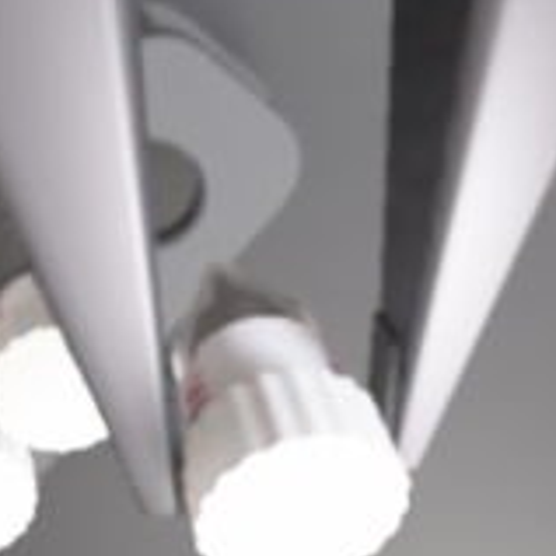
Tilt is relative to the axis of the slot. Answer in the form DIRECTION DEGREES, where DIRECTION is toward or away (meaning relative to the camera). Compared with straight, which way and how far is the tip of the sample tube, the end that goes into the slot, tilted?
toward 7

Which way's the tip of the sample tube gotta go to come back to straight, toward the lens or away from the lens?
Away

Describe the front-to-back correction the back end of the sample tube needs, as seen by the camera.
Leaning toward the camera

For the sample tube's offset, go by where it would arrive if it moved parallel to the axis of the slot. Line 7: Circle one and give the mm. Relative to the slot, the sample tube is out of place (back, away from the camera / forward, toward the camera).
Forward, toward the camera, 5.3 mm

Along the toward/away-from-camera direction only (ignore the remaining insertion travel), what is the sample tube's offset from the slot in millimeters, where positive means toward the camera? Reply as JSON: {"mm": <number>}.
{"mm": 5.3}

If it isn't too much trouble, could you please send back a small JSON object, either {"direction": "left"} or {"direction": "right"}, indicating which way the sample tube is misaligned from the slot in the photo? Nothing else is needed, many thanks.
{"direction": "right"}

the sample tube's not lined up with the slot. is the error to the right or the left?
to the right
